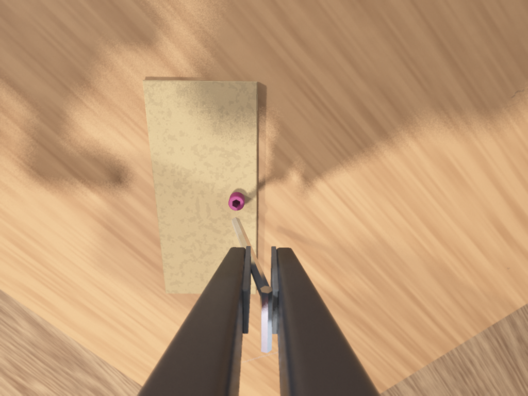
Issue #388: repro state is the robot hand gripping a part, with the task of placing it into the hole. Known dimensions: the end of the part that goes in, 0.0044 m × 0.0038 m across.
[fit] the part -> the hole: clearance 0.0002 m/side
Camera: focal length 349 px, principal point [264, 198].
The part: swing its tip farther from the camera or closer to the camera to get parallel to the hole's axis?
closer

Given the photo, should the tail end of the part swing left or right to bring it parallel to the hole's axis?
left

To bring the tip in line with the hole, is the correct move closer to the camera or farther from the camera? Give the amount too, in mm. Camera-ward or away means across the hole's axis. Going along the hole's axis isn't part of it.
closer, 6.0 mm

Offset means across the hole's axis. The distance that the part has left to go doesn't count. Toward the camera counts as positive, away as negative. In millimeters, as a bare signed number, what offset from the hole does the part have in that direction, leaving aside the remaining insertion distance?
-6.0

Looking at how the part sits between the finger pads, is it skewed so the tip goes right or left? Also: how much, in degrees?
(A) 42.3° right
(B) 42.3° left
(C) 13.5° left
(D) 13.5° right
C

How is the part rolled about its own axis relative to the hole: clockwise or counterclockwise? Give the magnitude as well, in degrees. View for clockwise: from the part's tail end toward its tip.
Hard to tell from this view: probably between 21.0° clockwise and 9.0° counterclockwise. I'd look again from closer, or from another side.

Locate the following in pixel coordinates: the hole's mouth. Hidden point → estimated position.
[236, 203]

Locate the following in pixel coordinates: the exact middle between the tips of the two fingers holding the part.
[260, 265]

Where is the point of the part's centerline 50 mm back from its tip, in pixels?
[257, 273]

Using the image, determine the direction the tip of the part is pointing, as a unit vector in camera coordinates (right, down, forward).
[-0.24, -0.33, 0.92]

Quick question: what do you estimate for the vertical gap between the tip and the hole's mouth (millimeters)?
7.6 mm

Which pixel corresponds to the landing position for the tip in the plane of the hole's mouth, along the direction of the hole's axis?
[236, 214]

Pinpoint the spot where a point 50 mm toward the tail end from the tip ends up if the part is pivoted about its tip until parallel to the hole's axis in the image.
[225, 279]

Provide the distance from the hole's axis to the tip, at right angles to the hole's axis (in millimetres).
6.1 mm
